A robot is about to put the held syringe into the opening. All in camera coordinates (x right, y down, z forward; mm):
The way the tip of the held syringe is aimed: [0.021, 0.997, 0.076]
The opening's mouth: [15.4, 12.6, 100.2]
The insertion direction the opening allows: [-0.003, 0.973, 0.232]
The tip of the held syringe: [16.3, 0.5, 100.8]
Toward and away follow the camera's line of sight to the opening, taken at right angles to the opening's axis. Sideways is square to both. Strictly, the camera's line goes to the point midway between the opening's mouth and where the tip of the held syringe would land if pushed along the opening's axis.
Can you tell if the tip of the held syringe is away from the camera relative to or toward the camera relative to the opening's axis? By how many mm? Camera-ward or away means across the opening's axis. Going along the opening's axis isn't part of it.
away, 4 mm
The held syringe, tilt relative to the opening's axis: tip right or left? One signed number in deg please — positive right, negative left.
+2.8
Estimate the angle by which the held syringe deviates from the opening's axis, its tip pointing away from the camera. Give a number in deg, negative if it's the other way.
-8.7
